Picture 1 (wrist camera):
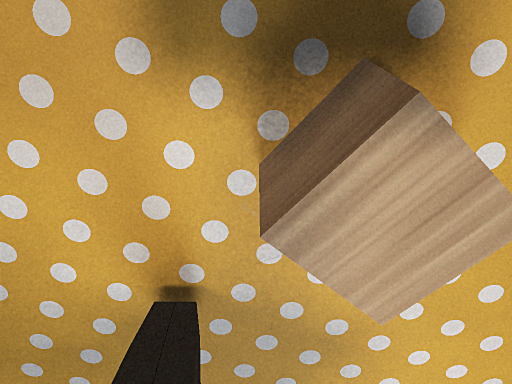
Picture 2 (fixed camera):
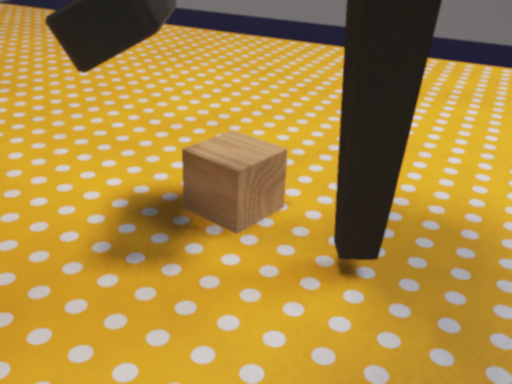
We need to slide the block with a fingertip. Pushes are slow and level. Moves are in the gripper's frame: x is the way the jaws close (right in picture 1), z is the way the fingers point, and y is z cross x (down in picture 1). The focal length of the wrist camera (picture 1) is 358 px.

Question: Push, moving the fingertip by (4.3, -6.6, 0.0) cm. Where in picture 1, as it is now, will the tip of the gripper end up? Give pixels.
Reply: (323, 134)

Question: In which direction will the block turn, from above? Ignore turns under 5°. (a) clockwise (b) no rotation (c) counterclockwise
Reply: a

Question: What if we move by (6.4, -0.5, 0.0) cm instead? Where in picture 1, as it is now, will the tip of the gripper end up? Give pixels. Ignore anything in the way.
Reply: (367, 307)

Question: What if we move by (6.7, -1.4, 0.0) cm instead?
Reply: (379, 287)
